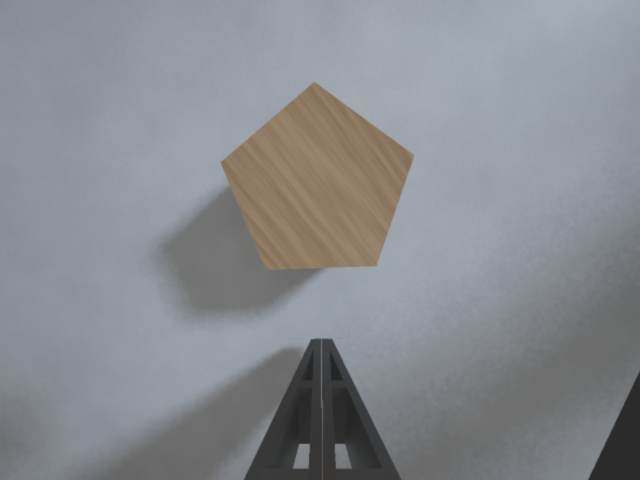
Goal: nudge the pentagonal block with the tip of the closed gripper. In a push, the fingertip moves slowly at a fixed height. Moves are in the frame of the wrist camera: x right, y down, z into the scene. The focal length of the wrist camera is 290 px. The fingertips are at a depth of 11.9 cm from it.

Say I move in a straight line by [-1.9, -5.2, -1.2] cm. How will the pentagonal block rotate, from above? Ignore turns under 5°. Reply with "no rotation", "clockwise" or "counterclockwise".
clockwise
